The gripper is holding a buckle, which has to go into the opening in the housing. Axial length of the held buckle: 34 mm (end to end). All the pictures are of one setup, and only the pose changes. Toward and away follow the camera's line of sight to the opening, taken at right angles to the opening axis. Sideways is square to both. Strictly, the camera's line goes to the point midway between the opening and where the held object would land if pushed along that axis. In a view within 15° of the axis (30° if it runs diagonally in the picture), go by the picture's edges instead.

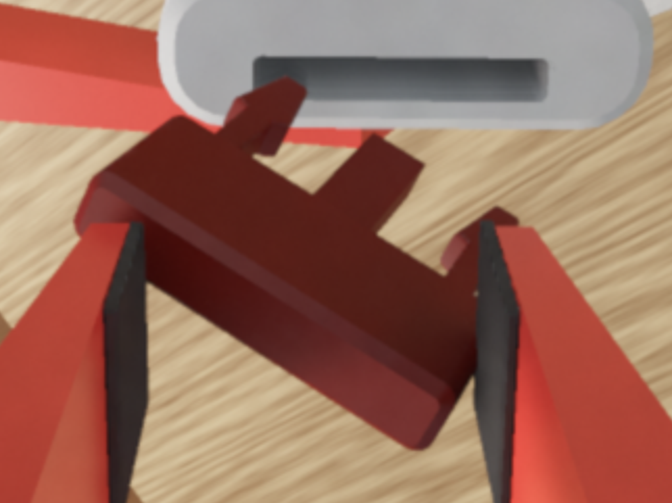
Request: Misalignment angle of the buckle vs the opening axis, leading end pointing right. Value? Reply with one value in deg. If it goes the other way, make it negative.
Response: 21
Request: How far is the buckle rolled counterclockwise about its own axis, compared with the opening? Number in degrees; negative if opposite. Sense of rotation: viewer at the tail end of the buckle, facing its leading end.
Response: -25
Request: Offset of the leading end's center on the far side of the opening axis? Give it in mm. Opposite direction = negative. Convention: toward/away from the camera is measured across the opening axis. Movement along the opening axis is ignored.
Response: 4
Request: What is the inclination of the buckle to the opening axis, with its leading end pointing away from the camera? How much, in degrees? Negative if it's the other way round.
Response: 3
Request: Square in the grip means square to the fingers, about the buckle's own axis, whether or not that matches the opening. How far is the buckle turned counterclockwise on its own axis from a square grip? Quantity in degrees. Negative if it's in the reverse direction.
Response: -25
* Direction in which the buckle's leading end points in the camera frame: [0.34, -0.34, 0.88]

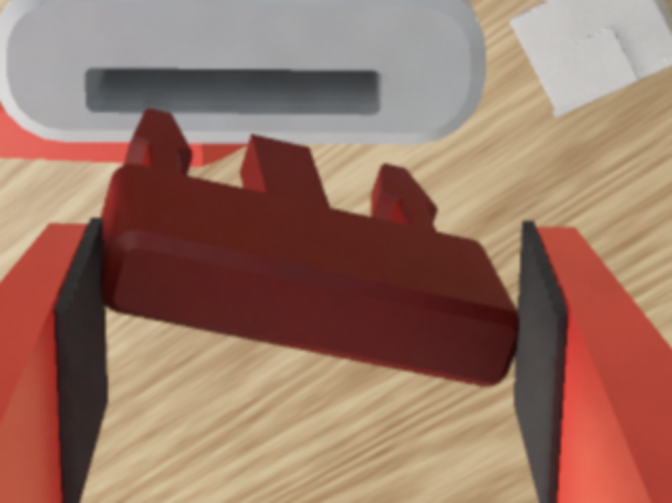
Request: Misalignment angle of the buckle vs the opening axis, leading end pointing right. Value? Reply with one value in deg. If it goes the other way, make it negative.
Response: -8
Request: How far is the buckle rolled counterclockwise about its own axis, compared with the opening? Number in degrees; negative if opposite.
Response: -16
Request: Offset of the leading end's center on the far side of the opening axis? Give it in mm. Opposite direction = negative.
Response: 3
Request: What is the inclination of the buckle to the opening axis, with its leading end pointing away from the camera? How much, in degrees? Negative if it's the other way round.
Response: -3
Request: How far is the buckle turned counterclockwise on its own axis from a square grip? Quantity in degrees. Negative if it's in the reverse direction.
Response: -16
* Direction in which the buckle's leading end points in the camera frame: [-0.15, -0.35, 0.92]

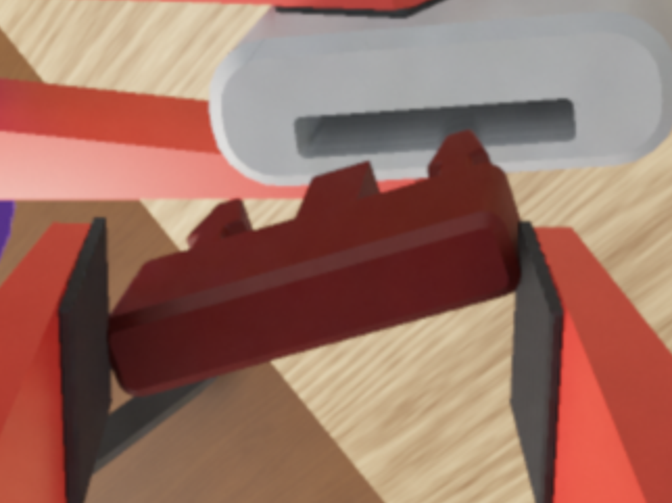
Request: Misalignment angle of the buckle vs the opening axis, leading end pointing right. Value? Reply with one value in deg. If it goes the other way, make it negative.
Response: -3
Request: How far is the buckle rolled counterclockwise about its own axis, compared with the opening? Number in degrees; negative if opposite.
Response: 12
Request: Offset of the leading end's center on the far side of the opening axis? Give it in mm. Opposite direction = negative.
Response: 3
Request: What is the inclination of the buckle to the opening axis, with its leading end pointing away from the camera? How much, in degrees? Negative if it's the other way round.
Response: 5
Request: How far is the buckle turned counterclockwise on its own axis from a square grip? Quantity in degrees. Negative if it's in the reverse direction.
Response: 19
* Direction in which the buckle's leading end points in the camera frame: [0.10, -0.25, 0.96]

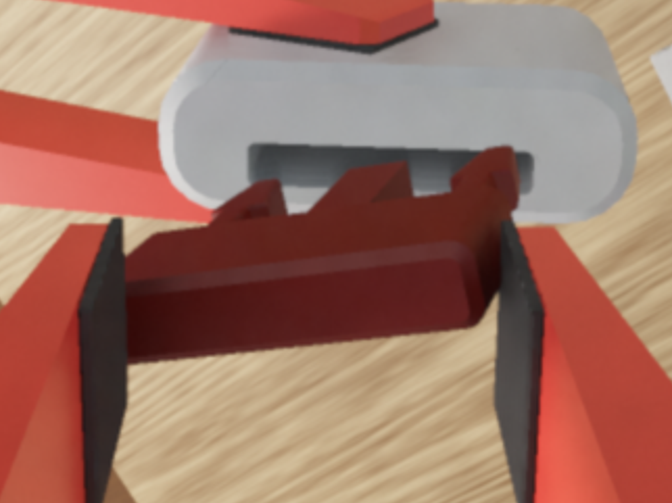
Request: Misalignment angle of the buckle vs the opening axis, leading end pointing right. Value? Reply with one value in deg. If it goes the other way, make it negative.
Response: 13
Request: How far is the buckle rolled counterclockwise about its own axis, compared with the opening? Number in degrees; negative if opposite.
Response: 14
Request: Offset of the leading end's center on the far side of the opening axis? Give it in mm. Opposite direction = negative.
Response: -3
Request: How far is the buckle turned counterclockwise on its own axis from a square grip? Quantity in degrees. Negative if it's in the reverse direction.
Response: 14
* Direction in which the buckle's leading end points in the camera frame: [0.28, -0.26, 0.92]

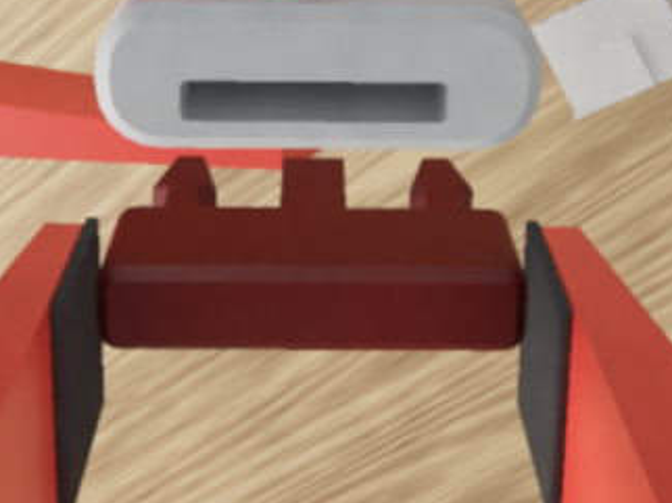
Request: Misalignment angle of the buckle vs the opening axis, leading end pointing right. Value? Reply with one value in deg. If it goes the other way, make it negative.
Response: 0
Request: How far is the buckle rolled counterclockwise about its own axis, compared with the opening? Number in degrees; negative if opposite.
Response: 0
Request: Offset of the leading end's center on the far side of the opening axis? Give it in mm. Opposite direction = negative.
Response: 0
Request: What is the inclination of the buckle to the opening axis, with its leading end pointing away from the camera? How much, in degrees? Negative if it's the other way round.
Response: 0
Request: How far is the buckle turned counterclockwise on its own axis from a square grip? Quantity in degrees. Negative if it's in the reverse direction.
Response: 0
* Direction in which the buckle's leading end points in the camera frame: [-0.02, -0.29, 0.96]
